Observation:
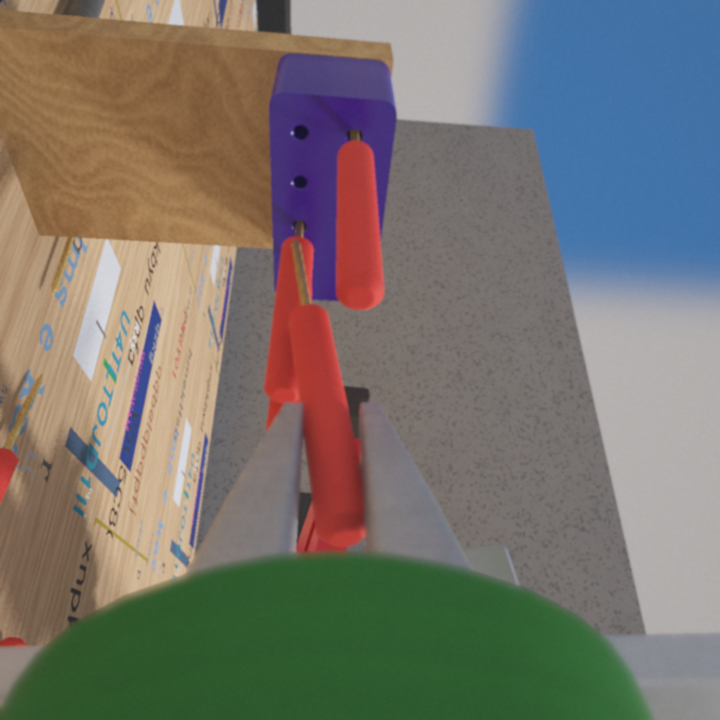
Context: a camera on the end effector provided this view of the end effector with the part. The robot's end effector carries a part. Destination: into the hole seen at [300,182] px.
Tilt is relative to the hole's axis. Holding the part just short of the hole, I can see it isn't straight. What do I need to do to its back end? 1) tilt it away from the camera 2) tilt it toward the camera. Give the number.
1
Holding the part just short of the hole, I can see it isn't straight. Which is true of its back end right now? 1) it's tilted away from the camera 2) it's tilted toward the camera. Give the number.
2
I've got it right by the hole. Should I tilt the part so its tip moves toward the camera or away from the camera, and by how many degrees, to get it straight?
Tip toward the camera, 4°
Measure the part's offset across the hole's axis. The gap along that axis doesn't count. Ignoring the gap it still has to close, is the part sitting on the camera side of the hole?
No
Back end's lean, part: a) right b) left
a
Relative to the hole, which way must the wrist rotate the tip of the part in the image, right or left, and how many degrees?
Right, 8 degrees
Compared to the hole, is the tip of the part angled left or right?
Left.
